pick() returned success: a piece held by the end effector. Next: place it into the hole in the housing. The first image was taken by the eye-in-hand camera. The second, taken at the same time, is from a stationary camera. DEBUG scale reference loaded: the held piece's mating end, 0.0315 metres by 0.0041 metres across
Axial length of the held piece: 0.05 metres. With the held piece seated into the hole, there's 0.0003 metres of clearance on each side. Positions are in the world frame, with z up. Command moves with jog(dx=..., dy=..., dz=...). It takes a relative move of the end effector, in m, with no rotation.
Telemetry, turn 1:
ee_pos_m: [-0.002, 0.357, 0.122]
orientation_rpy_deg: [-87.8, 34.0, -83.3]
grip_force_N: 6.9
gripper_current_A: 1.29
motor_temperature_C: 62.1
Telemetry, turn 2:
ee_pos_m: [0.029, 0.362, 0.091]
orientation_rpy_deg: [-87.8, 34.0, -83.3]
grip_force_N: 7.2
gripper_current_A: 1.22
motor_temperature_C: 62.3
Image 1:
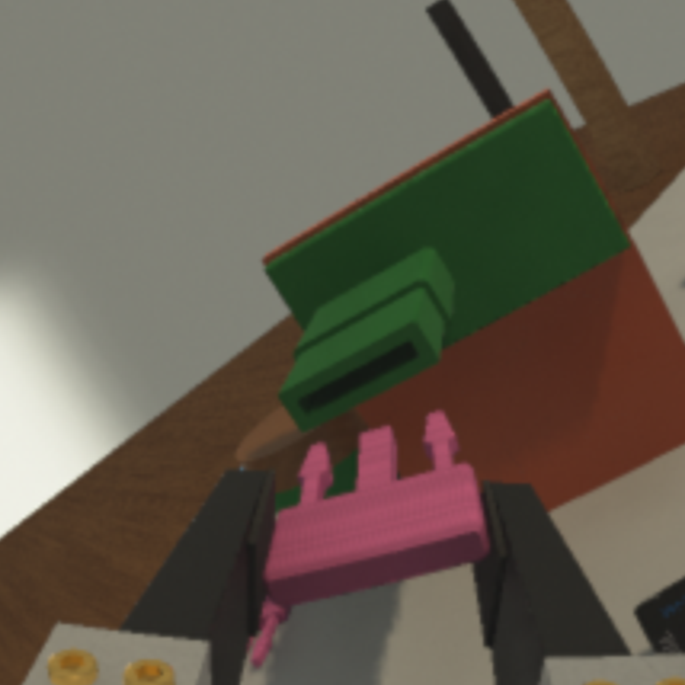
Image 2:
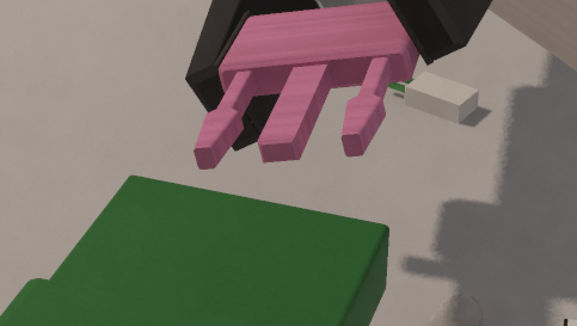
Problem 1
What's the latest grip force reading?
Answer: 7.2 N
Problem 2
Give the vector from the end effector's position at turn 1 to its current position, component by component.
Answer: [0.031, 0.005, -0.031]
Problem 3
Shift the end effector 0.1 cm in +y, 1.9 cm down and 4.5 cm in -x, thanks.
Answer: jog(dx=-0.045, dy=0.001, dz=-0.019)
